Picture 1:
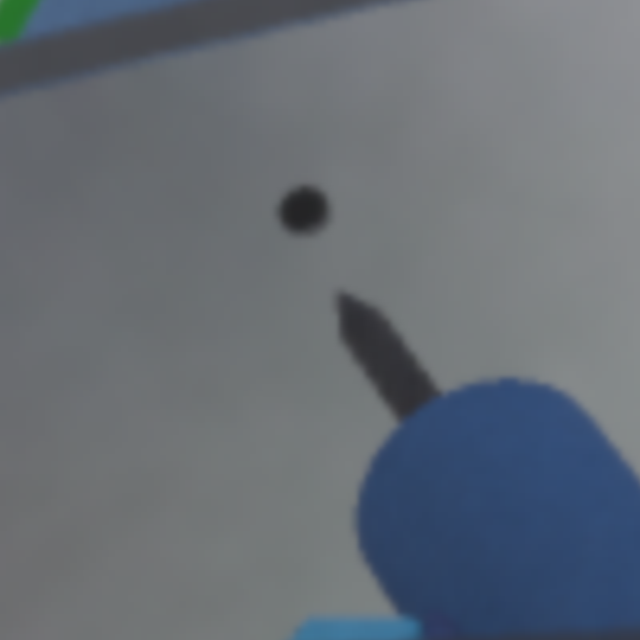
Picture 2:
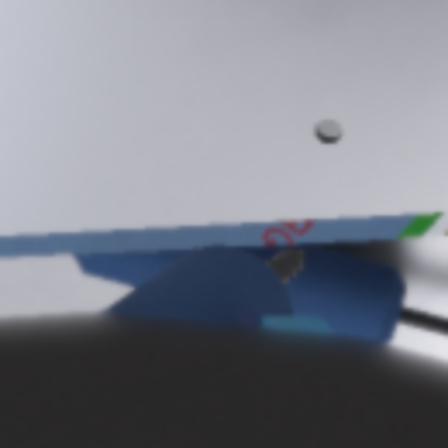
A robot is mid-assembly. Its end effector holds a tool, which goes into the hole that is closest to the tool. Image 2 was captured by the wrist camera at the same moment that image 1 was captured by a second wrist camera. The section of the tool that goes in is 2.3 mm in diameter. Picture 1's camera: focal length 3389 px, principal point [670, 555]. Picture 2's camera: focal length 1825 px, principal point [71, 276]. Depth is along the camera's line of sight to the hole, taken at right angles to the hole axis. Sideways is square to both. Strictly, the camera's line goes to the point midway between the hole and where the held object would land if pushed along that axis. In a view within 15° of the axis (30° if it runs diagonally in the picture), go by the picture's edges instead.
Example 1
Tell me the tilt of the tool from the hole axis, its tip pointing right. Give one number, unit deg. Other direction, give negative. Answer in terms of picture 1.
-6
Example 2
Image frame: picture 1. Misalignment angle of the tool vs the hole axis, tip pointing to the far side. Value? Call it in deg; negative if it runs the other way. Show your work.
Tip at [339, 294]
20 mm back along its center line: [491, 509]
If it were straight, that would be at [401, 426]
The difference has a component of 119.9 px to the far side
At about 22.88 px/mm, that's 119.9 / 22.88 = 5.2 mm
Its tail end leans asin(5.2 / 20) = 15° that way, so its tip points to the near side
Answer: -15
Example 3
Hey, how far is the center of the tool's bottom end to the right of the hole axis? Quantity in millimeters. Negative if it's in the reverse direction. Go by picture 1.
-0.2
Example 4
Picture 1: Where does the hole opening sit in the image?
[304, 212]
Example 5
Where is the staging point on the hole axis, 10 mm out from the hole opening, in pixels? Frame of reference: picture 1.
[328, 262]
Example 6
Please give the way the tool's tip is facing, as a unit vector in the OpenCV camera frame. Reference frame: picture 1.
[-0.39, -0.51, 0.77]
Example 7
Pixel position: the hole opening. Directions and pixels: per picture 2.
[328, 131]
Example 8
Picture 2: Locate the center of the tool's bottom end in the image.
[302, 251]
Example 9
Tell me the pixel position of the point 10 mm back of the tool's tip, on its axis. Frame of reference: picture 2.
[264, 282]
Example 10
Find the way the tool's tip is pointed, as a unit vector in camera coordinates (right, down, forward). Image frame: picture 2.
[0.43, -0.27, 0.86]
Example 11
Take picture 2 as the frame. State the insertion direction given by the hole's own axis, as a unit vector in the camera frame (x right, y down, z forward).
[0.26, -0.49, 0.83]
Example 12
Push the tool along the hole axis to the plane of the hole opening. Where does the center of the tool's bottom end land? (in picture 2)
[336, 147]
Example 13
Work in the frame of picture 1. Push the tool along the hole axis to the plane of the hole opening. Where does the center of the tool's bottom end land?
[287, 182]
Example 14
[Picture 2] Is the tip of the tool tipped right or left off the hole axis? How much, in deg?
13° right
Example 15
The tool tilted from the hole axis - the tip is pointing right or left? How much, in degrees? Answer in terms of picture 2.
13° right
